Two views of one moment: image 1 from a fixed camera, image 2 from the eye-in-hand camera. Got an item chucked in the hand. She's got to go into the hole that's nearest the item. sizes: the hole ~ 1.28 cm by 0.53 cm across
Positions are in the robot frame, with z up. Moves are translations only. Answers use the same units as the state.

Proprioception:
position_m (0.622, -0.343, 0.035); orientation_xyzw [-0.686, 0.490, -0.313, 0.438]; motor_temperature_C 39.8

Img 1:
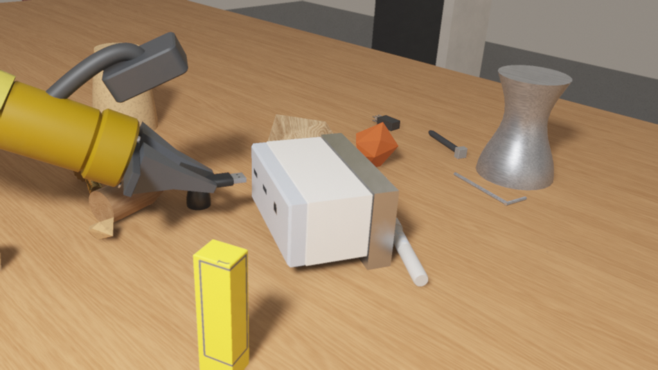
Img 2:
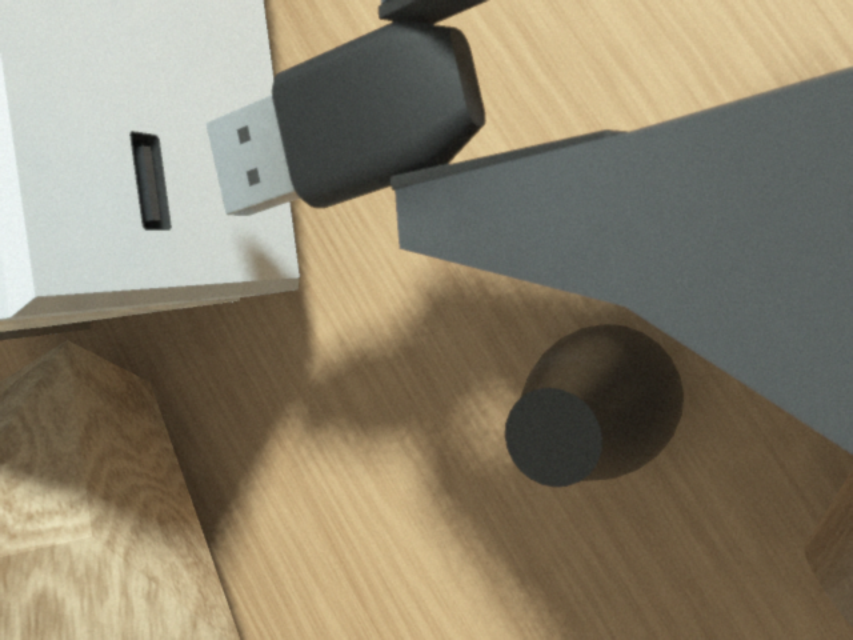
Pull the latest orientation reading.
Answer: [-0.686, 0.490, -0.313, 0.438]
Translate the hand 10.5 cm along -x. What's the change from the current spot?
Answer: (-0.105, 0.000, 0.000)
